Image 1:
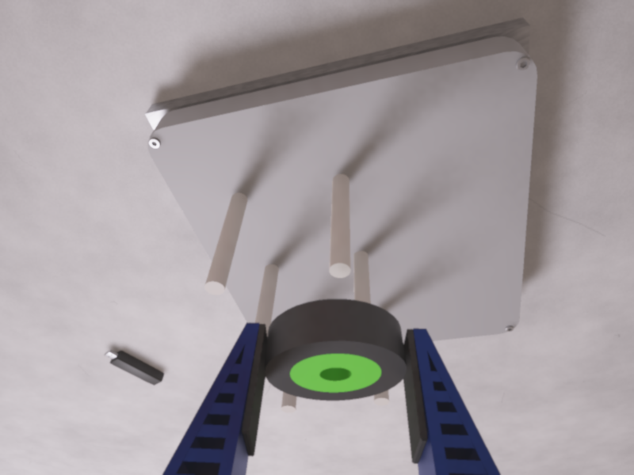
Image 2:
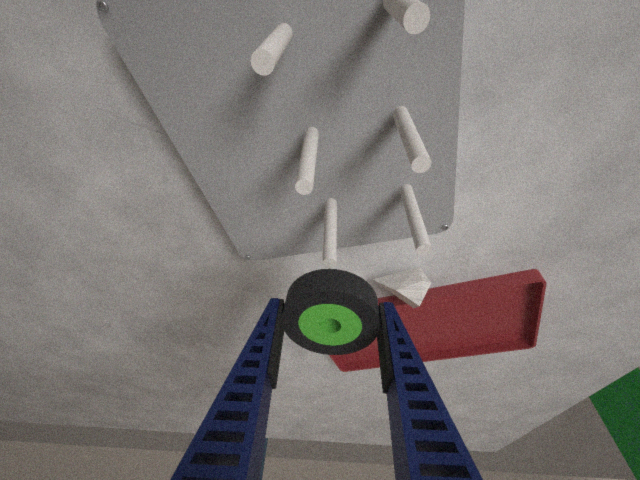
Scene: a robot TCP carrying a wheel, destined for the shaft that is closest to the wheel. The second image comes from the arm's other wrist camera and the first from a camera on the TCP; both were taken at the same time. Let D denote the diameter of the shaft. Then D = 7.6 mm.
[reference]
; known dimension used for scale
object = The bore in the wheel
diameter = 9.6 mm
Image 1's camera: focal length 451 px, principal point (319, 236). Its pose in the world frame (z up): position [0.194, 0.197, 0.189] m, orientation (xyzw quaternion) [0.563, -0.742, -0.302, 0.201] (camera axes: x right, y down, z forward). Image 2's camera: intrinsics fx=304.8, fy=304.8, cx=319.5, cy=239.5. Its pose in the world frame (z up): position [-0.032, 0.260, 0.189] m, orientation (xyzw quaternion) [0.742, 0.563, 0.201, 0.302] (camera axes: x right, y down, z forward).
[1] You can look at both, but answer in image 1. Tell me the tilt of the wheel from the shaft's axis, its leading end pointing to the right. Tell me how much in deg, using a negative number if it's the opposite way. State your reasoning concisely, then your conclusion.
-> Leading end at (334, 333)
10 mm back along its center line: (335, 363)
If it were straight, that would be at (333, 361)
The difference has a component of 1.5 px to the right
At about 3.33 px/mm, that's 1.5 / 3.33 = 0.5 mm
Its tail end leans asin(0.5 / 10) = 3° that way, so its leading end points to the left
=> -3

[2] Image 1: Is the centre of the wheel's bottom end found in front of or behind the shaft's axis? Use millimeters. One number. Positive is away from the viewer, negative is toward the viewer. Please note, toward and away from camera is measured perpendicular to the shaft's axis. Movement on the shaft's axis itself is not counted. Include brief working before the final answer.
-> Image 1: leading end at (334, 333), shaft at (339, 270)
Image 2: leading end at (331, 302), shaft at (329, 263)
Let g be the gap along the axis, d the offset away from image 1's camera, and s the offset to the right in image 1
s ≈ -1.6 mm
In image 1 it looks 19.8 mm out along the axis: 0.73 g + 0.68 d = 19.8
In image 2 it looks 17.7 mm out along the axis: 0.73 g - 0.68 d + 0.01 s = 17.7
Solving: g = 25.7 mm, d = 1.5 mm
=> 1.5

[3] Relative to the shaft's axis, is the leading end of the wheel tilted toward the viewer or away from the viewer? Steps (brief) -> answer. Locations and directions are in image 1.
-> Leading end at (334, 333)
10 mm back along its center line: (335, 363)
If it were straight, that would be at (333, 361)
The difference has a component of 2.2 px away from the viewer
At about 1.83 px/mm, that's 2.2 / 1.83 = 1.2 mm
Its tail end leans asin(1.2 / 10) = 7° that way, so its leading end points toward the viewer
=> Toward

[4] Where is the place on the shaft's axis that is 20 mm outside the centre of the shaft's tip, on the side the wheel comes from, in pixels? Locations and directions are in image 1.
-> (339, 315)

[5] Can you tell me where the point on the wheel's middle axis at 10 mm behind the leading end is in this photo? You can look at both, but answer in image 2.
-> (330, 319)

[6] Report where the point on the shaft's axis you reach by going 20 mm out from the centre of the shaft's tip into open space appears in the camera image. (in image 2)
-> (328, 294)

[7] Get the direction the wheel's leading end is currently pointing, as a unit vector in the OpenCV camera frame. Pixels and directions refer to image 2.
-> [0.09, -0.58, 0.81]

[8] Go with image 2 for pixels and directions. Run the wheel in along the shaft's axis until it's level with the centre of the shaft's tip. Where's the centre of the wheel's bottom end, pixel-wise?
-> (332, 261)

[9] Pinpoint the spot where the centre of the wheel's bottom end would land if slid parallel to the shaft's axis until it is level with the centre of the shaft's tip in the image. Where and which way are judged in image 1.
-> (335, 273)
